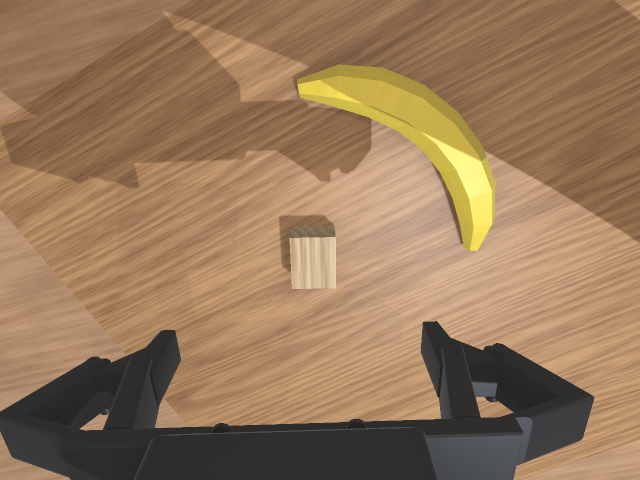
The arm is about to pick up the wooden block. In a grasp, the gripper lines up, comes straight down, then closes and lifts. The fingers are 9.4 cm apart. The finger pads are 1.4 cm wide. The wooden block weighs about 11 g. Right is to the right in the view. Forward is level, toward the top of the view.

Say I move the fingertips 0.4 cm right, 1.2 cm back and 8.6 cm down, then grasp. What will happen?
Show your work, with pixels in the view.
Open fingertips: (233, 271) and (392, 265)
Their height above the table: 2.3 cm
Way in: clear.
Between the pads: nothing. They close 0.4 cm short of it.
Answer: The fingers miss it, and close on air.

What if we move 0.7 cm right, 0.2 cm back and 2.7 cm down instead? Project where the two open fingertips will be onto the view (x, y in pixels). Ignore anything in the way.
(212, 311) and (423, 304)

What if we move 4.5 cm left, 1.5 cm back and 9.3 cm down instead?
(155, 271) and (309, 266)

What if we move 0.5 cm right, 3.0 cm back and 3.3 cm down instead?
(218, 353) and (410, 346)
